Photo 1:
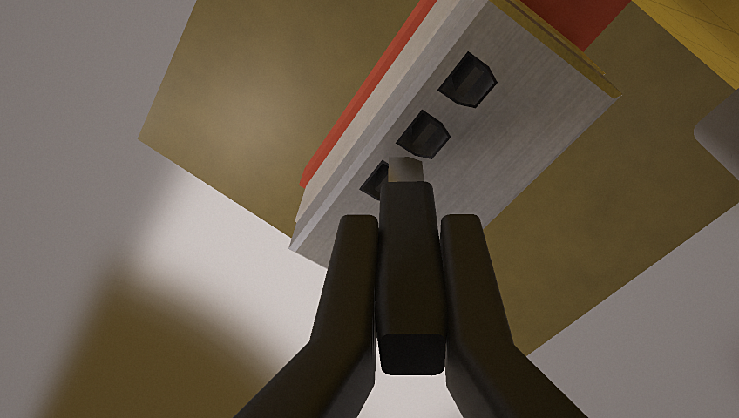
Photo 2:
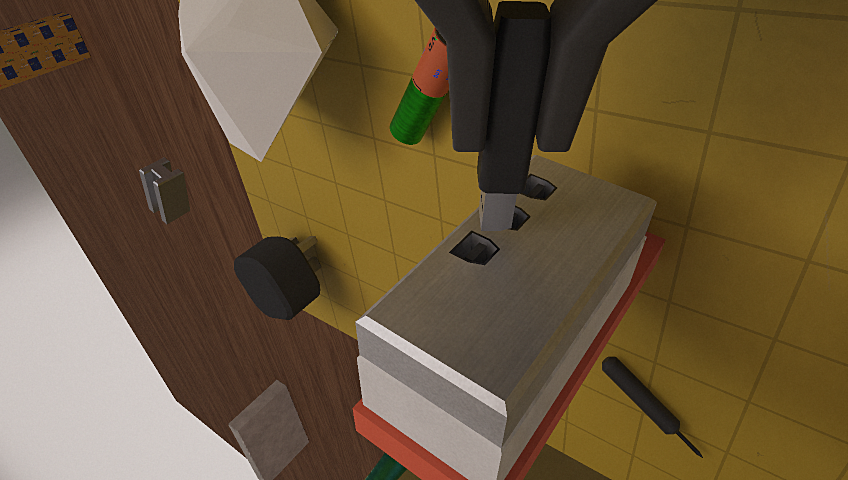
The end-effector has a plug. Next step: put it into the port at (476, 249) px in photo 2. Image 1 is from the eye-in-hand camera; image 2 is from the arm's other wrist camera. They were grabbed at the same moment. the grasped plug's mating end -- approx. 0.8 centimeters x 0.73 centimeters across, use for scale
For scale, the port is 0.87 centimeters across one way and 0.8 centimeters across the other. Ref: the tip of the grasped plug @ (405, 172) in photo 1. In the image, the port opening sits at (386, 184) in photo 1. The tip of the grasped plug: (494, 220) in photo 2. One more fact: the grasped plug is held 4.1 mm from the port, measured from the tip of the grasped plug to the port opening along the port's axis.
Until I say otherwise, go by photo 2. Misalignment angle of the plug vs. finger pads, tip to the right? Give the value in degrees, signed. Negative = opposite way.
-1
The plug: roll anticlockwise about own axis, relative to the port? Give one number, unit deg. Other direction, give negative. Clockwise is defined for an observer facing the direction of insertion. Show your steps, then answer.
Across its tip, its midline runs from (479, 220) to (509, 221)
Matched to the port, that would run from (482, 214) to (507, 226)
So it's rolled about 37° anticlockwise
=> 37
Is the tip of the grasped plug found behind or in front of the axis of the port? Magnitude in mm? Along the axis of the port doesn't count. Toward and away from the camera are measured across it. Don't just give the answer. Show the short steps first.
Photo 2: tip at (494, 220), port at (476, 249)
Photo 1: tip at (405, 172), port at (386, 184)
Let g be the gap along the axis, d the offset away from photo 2's camera, and s the offset to the right in photo 2
s ≈ 3.7 mm
In photo 2 it looks 7.2 mm out along the axis: 0.73 g + 0.68 d - 0.01 s = 7.2
In photo 1 it looks -3.0 mm out along the axis: 0.52 g - 0.85 d + 0.05 s = -3.0
Solving: g = 4.1 mm, d = 6.3 mm
=> 6.3 mm behind
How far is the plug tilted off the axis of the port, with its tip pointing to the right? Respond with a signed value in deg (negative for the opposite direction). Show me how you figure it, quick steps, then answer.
Tip at (494, 220)
50 mm back along its center line: (524, 11)
If it were straight, that would be at (519, 10)
The difference has a component of 5.0 px to the right
At about 5.57 px/mm, that's 5.0 / 5.57 = 0.9 mm
Its rear end leans asin(0.9 / 50) = 1° that way, so its tip points to the left
=> -1
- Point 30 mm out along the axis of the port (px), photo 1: (381, 268)
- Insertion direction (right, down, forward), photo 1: [0.06, -0.56, 0.83]
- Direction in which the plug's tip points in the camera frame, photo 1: [0.04, -0.56, 0.83]
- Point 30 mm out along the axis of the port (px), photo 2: (485, 141)
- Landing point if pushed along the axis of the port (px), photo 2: (493, 233)
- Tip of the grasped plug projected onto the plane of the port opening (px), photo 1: (405, 163)
